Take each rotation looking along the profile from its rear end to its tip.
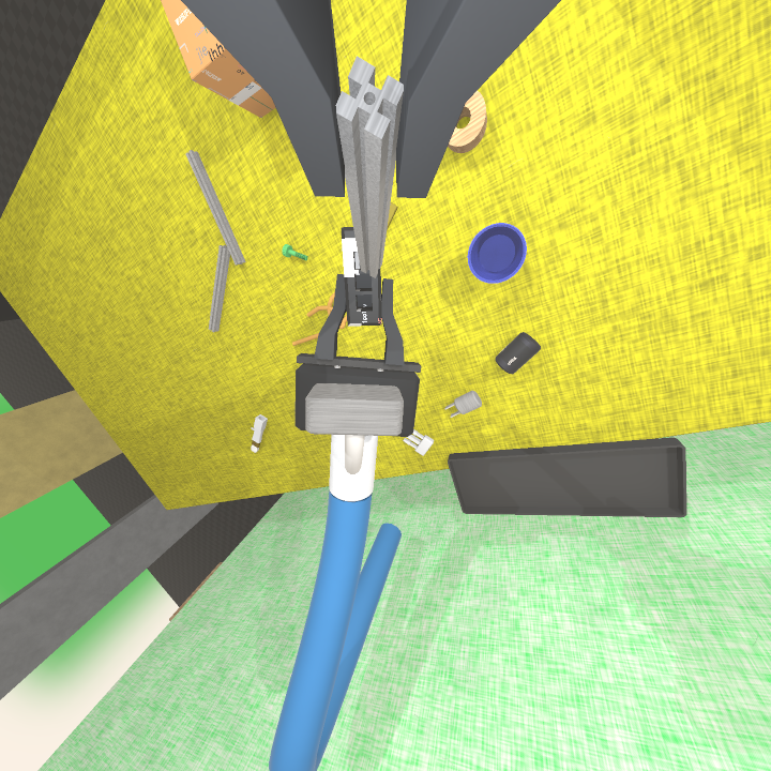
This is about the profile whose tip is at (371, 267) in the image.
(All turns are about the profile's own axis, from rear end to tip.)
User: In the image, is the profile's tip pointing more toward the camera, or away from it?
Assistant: Away

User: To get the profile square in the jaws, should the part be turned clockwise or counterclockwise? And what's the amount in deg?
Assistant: Counterclockwise, 27°

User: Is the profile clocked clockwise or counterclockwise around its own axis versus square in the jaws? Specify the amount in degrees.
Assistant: Clockwise, 27°
